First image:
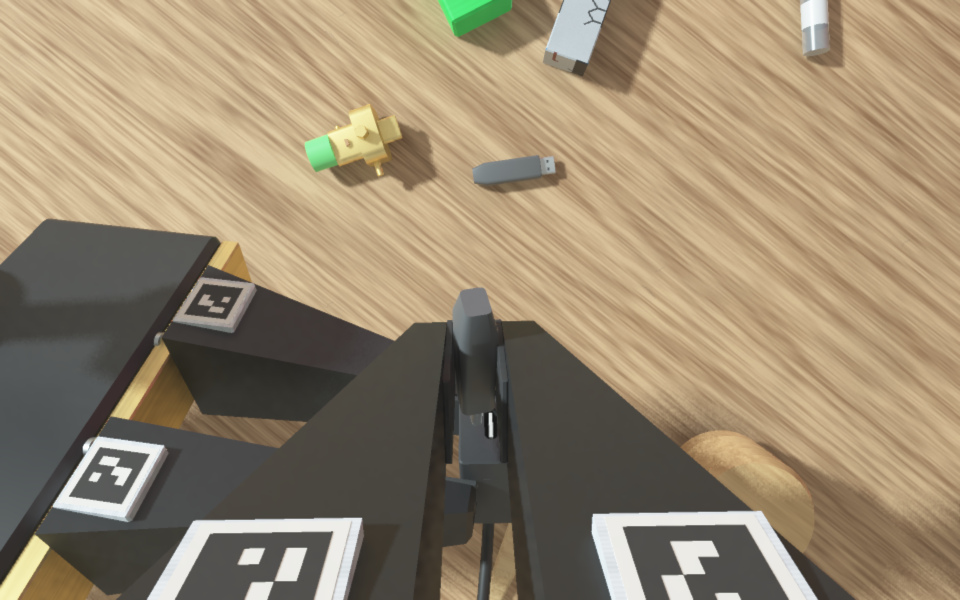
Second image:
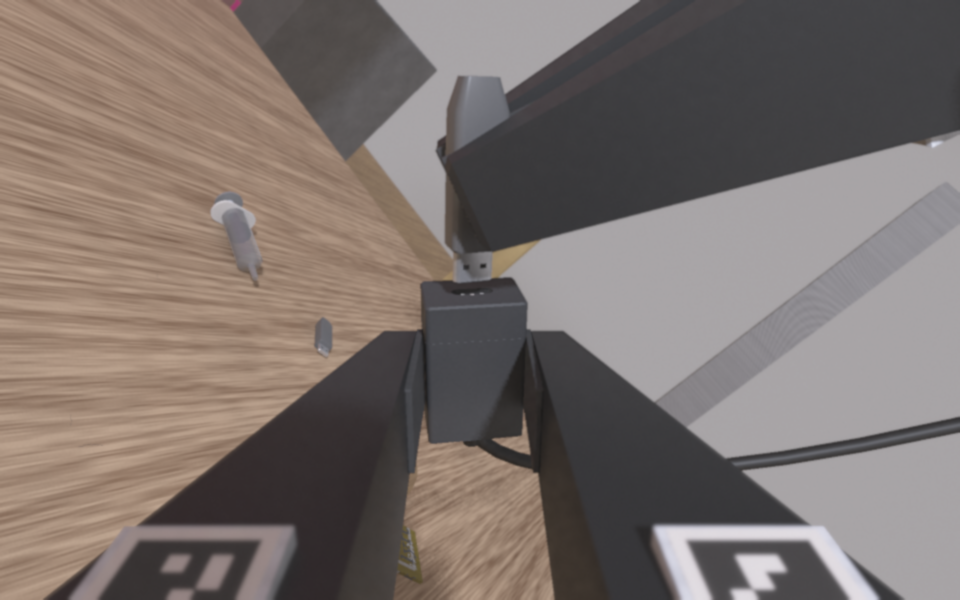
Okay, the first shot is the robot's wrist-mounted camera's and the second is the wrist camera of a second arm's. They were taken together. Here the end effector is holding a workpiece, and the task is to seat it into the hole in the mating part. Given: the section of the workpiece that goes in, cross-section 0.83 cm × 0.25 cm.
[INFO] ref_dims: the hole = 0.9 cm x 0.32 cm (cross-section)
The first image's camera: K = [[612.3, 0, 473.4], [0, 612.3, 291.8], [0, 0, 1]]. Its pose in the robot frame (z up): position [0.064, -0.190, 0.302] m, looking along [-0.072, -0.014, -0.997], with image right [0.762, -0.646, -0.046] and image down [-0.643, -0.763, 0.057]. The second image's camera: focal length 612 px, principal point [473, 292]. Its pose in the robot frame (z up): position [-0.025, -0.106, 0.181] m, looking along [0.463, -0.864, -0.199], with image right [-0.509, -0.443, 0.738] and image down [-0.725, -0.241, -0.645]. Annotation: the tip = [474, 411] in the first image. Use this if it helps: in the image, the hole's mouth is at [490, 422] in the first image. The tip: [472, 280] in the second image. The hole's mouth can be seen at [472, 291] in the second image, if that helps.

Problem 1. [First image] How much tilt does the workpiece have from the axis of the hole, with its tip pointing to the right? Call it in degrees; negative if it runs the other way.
-1
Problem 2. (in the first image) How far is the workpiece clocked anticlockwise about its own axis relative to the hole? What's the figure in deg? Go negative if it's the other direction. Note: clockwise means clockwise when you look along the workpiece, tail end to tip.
12
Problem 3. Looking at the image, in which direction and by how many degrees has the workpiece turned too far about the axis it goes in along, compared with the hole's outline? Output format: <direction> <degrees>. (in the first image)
counterclockwise 12
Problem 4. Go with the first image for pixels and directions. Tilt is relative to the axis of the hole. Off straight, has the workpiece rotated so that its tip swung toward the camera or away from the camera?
Away from the camera
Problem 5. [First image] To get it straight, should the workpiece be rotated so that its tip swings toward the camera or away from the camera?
Toward the camera
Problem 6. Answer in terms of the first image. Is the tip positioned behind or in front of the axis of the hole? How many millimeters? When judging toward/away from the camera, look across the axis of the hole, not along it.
Behind, 1 mm
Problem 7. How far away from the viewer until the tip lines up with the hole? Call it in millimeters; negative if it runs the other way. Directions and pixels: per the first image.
-1
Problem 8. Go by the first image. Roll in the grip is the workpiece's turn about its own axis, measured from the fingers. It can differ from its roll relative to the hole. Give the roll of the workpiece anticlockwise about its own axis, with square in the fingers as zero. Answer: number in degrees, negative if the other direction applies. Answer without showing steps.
12
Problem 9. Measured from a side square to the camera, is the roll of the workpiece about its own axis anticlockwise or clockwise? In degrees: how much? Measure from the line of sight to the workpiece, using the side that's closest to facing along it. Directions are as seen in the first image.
Anticlockwise, 13 deg
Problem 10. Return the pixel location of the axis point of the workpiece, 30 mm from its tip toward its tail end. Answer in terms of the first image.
[475, 332]
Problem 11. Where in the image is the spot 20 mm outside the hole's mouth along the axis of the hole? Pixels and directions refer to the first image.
[491, 373]
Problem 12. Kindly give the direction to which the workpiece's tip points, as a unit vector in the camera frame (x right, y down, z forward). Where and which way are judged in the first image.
[-0.01, 0.68, 0.74]
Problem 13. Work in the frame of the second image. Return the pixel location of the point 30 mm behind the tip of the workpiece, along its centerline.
[477, 129]
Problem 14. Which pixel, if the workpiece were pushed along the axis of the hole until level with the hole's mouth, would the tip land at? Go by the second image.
[472, 298]
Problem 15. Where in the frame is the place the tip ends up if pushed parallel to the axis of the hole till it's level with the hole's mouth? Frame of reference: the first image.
[474, 421]
